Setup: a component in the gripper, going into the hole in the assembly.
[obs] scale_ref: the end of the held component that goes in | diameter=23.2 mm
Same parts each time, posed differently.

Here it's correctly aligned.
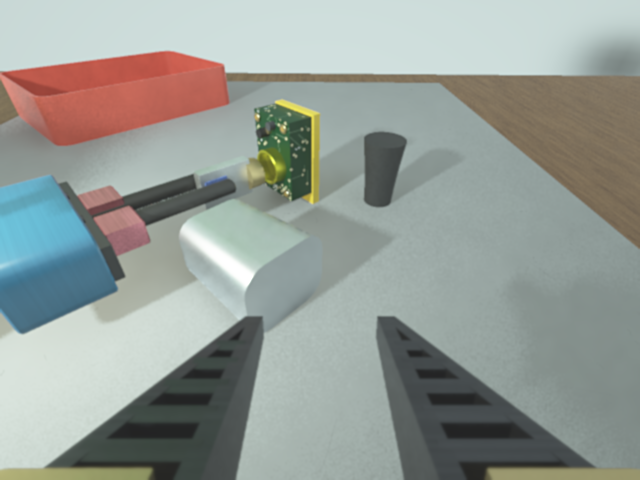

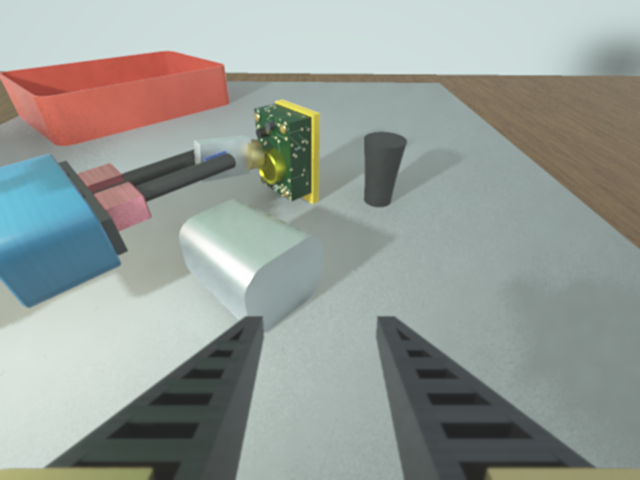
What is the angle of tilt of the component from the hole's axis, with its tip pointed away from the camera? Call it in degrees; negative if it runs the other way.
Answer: 3.7
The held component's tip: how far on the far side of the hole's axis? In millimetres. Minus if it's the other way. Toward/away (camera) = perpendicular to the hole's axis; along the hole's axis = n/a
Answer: -0.2
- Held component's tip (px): (256, 153)

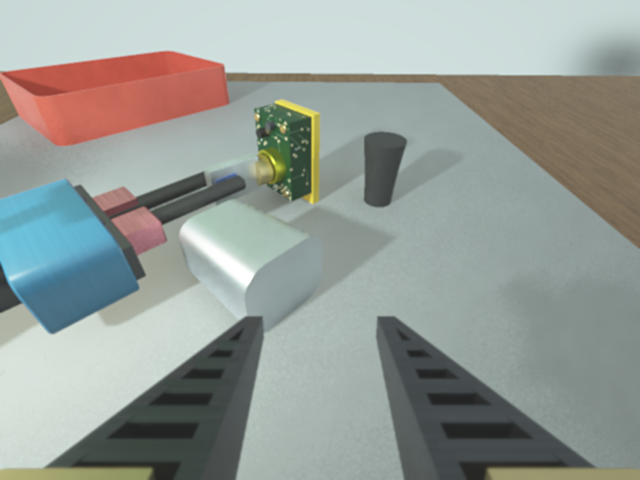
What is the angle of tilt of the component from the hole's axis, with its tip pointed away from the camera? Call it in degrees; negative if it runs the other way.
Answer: -0.1
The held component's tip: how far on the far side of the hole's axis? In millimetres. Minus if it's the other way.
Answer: 0.0
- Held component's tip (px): (265, 168)

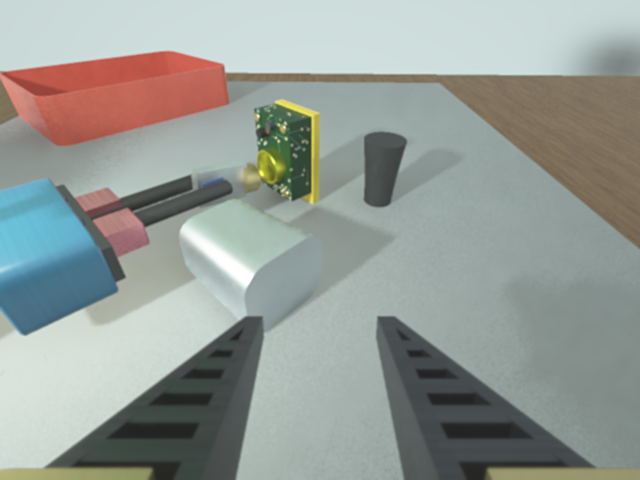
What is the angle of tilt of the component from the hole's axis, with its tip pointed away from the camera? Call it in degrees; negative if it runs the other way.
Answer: 2.7
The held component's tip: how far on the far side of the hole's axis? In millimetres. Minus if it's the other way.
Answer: 6.4
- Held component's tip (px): (253, 176)

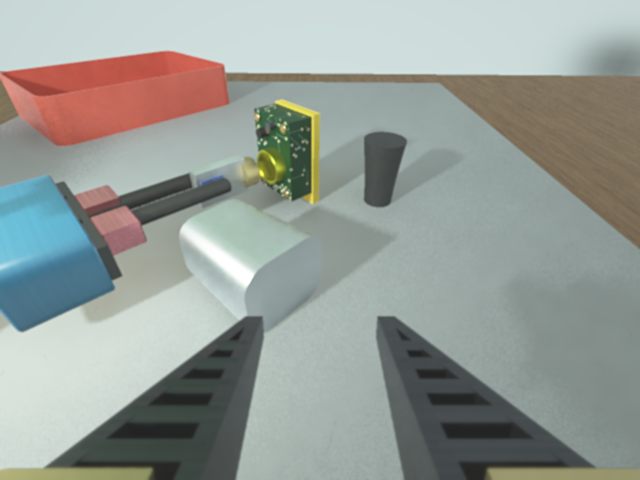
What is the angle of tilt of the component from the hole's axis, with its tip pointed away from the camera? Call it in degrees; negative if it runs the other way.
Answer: -0.4
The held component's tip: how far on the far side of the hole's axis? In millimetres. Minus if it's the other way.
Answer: 4.8
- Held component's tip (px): (252, 169)

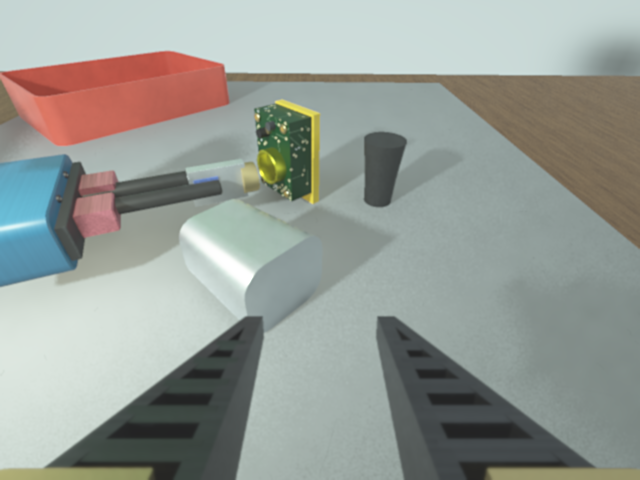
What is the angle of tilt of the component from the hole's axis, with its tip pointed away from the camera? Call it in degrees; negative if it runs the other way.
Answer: -16.3
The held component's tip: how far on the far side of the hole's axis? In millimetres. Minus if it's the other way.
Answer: -5.0
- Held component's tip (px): (255, 175)

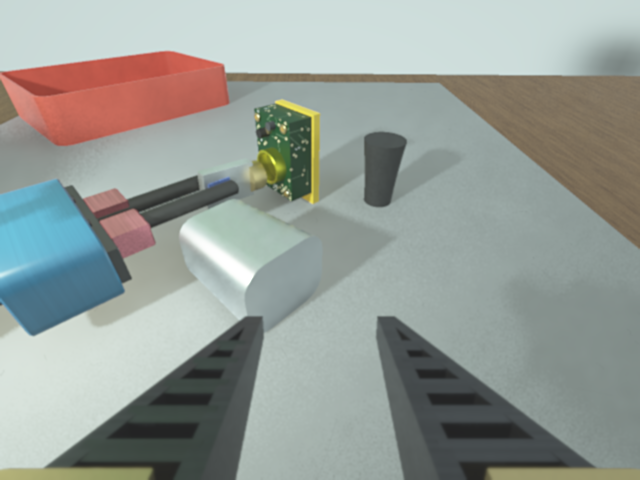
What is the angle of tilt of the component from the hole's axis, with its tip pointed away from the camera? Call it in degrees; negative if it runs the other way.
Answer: 1.7
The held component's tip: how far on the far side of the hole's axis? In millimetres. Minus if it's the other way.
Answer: 2.4
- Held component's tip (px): (259, 174)
